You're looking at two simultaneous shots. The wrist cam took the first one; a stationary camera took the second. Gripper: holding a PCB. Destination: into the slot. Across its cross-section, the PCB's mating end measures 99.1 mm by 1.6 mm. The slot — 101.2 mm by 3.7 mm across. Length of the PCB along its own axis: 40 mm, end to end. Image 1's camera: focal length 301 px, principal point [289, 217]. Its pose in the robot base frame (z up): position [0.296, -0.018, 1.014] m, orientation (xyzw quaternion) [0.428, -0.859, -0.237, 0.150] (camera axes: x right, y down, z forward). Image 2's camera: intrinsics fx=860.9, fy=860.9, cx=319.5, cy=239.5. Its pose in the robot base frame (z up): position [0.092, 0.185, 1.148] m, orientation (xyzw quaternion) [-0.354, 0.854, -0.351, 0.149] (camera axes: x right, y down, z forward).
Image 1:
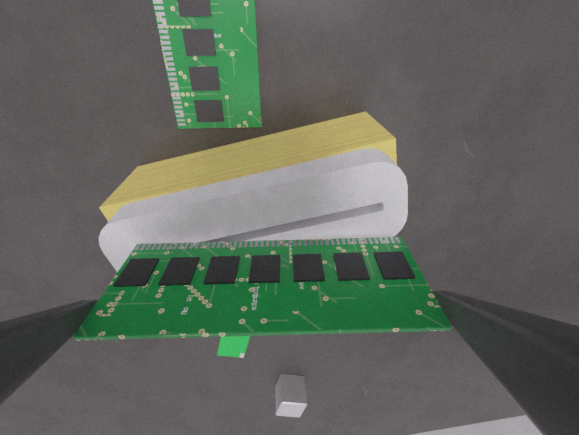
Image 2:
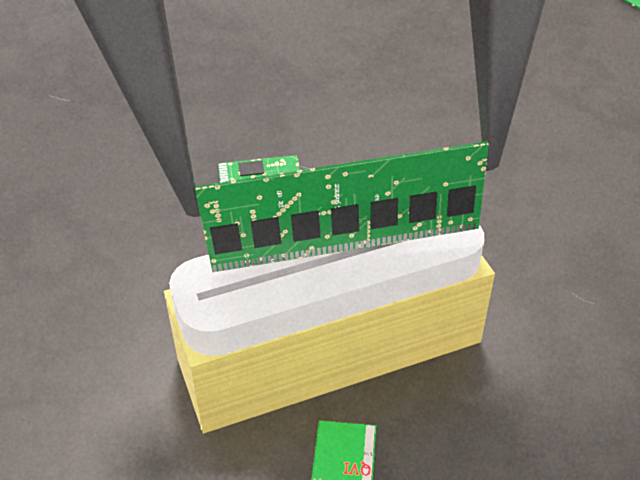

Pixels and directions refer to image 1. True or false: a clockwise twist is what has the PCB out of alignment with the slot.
True

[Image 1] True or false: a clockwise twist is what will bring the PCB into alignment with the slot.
False

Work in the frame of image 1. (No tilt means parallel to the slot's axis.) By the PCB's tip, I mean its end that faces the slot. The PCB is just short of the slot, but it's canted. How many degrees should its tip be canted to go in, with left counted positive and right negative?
+3°

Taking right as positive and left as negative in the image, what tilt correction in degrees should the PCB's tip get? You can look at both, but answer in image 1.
-3°

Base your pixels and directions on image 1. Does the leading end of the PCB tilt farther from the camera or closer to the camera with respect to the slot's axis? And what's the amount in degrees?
0 degrees
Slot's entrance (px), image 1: [253, 234]
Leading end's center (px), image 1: [269, 241]
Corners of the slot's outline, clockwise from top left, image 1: [130, 257], [381, 202], [382, 210], [134, 264]
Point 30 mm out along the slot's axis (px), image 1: [248, 292]
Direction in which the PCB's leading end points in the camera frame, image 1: [-0.01, -0.53, 0.85]
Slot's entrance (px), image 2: [330, 259]
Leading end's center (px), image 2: [347, 249]
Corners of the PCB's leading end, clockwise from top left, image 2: [219, 268], [470, 227], [472, 230], [219, 271]
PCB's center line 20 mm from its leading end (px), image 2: [345, 209]
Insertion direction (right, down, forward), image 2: [0.01, 0.71, 0.71]
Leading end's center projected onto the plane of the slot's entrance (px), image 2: [346, 257]
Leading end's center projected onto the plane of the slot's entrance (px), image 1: [269, 234]

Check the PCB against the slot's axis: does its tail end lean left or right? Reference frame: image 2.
Left

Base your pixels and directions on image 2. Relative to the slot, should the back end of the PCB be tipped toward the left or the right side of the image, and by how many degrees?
Toward the right side, 3 degrees
